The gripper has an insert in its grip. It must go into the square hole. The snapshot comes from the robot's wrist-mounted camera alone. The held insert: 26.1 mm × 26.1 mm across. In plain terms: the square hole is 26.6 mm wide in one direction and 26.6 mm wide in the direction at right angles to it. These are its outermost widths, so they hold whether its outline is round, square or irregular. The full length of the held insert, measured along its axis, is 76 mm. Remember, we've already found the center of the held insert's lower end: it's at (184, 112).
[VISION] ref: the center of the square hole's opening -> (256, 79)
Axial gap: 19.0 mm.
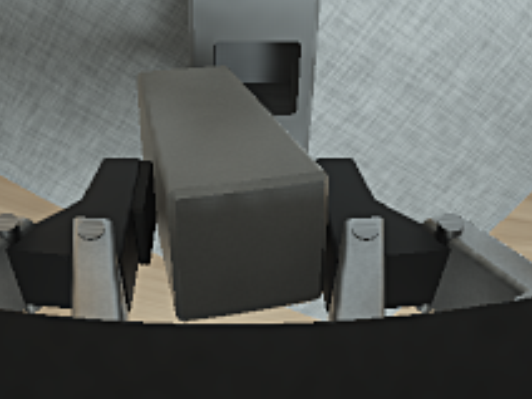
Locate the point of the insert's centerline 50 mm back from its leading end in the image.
(220, 187)

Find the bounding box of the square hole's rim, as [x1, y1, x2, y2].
[213, 40, 301, 115]

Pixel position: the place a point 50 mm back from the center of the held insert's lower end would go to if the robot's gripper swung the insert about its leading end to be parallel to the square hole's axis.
(170, 238)

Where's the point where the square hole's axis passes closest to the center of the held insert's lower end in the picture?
(259, 112)

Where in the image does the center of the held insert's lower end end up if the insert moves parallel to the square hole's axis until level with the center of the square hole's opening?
(189, 79)

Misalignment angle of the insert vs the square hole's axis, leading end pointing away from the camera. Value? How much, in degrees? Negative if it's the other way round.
15

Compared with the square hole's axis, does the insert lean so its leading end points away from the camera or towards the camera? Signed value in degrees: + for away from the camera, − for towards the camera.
15

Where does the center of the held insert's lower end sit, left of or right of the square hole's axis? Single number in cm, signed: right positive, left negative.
-2.11

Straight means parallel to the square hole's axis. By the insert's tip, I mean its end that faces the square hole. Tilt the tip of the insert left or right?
Right
